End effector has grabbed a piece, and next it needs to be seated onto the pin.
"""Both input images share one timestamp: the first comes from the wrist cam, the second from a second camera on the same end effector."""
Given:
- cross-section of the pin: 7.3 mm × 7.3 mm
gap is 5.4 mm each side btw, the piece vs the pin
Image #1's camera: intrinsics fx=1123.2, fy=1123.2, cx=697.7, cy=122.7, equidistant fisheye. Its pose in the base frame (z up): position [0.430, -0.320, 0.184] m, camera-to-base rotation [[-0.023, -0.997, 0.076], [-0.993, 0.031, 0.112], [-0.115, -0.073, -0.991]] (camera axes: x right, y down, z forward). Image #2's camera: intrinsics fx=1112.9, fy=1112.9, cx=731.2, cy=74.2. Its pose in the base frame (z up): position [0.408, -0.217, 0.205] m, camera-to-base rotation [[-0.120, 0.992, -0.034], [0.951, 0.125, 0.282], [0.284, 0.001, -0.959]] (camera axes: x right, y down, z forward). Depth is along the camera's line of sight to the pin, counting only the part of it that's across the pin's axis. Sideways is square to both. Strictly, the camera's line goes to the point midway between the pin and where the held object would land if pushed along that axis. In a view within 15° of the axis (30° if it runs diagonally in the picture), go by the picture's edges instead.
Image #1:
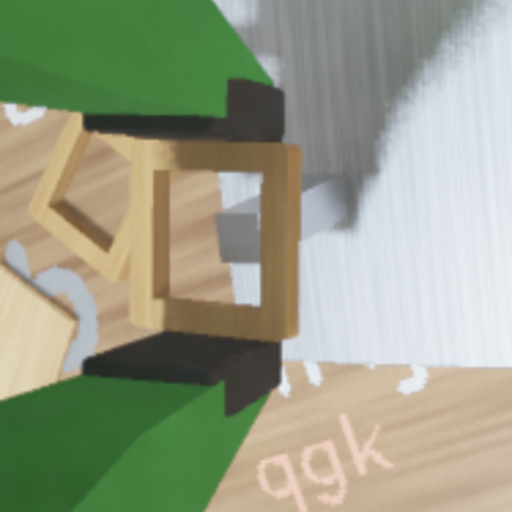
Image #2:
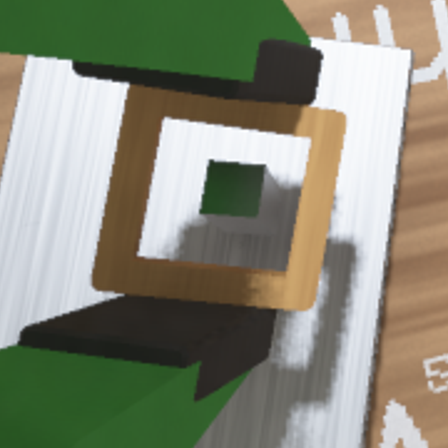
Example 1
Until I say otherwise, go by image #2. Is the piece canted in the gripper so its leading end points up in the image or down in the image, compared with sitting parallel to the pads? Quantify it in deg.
0°
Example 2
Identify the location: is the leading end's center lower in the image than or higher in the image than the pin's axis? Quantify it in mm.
1 mm lower
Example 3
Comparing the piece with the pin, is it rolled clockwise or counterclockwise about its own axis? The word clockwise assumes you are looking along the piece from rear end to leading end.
clockwise
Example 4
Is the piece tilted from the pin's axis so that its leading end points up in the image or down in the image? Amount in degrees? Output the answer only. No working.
12° up
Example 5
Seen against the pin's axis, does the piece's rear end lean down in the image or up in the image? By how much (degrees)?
12° down
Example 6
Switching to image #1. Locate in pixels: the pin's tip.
(238, 239)
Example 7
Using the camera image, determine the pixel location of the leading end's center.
(220, 237)
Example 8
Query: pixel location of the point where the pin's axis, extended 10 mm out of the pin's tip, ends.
(204, 256)
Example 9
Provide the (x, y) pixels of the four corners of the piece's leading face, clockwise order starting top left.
(149, 140), (303, 144), (301, 338), (147, 322)
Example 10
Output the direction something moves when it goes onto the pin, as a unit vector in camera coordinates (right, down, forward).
[0.11, -0.15, 0.98]
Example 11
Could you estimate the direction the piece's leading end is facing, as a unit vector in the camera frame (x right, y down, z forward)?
[0.15, 0.05, 0.99]
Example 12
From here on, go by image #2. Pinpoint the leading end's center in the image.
(227, 195)
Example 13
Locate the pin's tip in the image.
(232, 188)
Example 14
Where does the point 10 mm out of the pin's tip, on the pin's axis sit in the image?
(224, 179)
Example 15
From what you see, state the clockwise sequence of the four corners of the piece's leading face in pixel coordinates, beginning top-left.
(135, 79), (349, 112), (314, 306), (95, 284)
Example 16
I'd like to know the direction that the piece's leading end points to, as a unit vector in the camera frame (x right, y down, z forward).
[-0.32, 0.01, 0.95]
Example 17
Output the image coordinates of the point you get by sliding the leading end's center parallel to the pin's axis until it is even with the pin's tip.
(231, 199)
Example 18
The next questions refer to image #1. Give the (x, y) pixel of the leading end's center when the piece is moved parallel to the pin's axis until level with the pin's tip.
(237, 229)
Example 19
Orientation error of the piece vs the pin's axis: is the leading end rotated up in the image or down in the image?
down
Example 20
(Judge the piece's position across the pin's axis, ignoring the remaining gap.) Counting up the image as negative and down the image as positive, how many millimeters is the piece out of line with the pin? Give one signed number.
-1 mm
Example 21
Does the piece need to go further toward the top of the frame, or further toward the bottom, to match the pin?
Further toward the bottom
